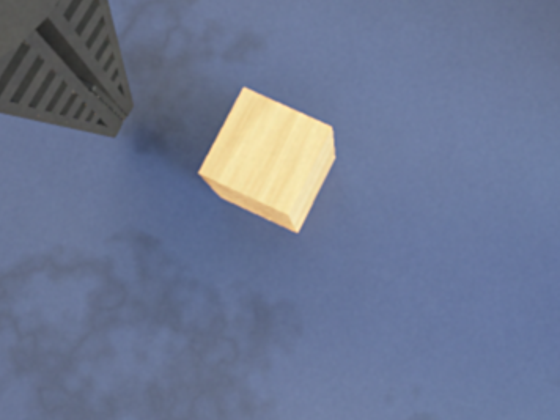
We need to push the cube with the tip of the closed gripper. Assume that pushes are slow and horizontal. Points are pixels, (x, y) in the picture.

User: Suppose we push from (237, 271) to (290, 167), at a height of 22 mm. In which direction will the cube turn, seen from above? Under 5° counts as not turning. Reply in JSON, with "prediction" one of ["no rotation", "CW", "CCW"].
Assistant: {"prediction": "CCW"}
